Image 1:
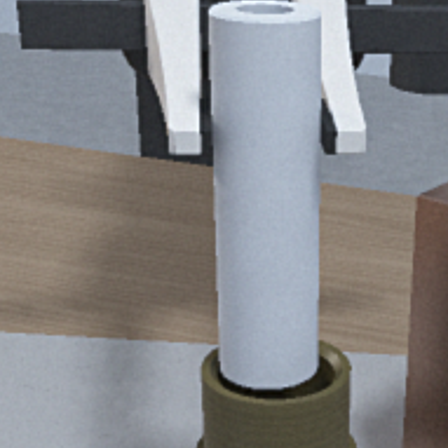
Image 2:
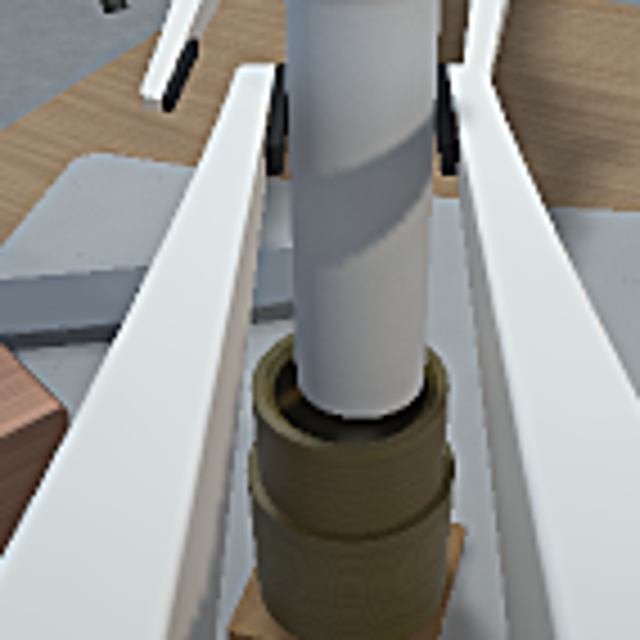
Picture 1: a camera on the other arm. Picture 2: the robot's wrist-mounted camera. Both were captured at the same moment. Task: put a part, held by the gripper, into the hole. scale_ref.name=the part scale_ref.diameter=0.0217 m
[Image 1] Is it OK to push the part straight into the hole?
Yes. It's lined up and straight, so push it straight in.
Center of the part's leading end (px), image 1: (269, 365)
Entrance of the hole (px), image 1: (276, 366)
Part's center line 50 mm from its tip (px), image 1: (266, 147)
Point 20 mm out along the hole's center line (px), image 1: (276, 285)
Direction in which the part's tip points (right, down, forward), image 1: [-0.04, 0.90, 0.44]
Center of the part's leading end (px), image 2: (360, 374)
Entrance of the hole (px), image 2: (350, 382)
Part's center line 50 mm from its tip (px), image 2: (361, 132)
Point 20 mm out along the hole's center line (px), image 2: (349, 296)
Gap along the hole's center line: 1.1 mm
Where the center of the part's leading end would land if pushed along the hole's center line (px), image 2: (360, 378)
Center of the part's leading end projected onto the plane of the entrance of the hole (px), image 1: (269, 369)
